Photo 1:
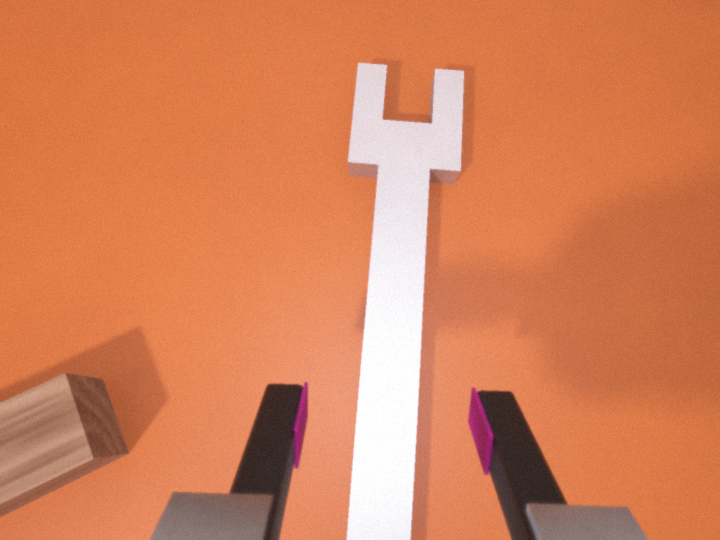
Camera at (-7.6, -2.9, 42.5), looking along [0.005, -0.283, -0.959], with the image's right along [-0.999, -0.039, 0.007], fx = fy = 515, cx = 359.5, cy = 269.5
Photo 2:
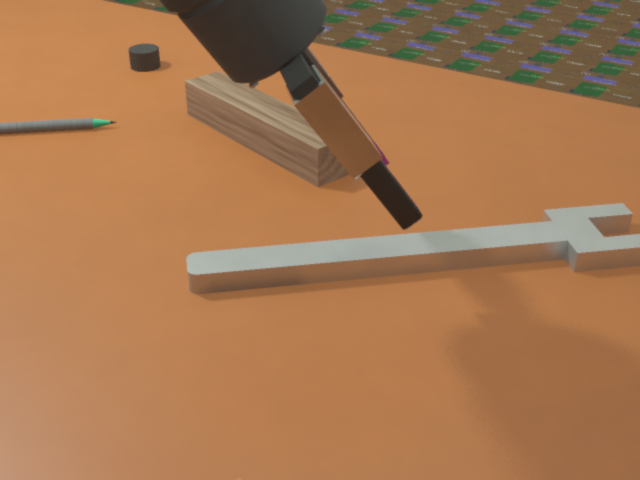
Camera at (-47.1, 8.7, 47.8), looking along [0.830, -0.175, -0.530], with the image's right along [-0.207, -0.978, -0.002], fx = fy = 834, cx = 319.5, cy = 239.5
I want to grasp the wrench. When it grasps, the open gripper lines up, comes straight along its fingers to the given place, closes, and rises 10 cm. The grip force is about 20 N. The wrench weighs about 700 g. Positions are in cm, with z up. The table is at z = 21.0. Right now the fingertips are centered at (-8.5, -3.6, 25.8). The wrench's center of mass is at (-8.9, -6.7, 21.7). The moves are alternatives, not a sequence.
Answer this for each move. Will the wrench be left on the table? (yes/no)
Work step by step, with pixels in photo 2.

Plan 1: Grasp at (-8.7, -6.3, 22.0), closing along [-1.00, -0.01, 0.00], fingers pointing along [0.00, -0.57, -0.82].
Open fingertips: (422, 222) and (451, 268)
Their height above the table: 1.0 cm
Way in: clear.
The fingers overlap it by 0.8 cm from their tips.
Width at the pads: 2.2 cm
Once gripped, the pads press on it about 5° from head-on.
Weight: about 700 g
Center of mass: (443, 250)
The pads can hold that.
Answer: no

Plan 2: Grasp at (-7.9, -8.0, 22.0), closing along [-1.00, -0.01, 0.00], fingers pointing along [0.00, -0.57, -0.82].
Open fingertips: (444, 212) and (475, 256)
Their height above the table: 1.0 cm
Way in: clear.
The fingers overlap it by 0.8 cm from their tips.
Width at the pads: 2.2 cm
Once gripped, the pads press on it head-on.
Weight: about 700 g
Center of mass: (443, 250)
The pads can hold that.
Answer: no

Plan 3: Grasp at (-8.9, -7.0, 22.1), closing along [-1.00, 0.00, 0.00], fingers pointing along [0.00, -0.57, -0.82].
Open fingertips: (434, 221) and (464, 267)
Their height above the table: 1.1 cm
Way in: clear.
The fingers overlap it by 0.7 cm from their tips.
Width at the pads: 2.2 cm
Once gripped, the pads press on it head-on.
Weight: about 700 g
Center of mass: (443, 250)
The pads can hold that.
Answer: no

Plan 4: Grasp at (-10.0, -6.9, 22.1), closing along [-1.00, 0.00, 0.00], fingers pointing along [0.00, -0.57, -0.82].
Open fingertips: (440, 230) and (471, 278)
Their height above the table: 1.1 cm
Way in: clear.
The fingers overlap it by 0.7 cm from their tips.
Width at the pads: 2.2 cm
Once gripped, the pads press on it head-on.
Weight: about 700 g
Center of mass: (443, 250)
The pads can hold that.
Answer: no

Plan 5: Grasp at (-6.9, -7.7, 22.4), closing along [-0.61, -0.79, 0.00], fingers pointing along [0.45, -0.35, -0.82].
Open fingertips: (408, 212) and (490, 230)
Their height above the table: 1.4 cm
Way in: a finger hits the wrench at (487, 237).
Answer: yes
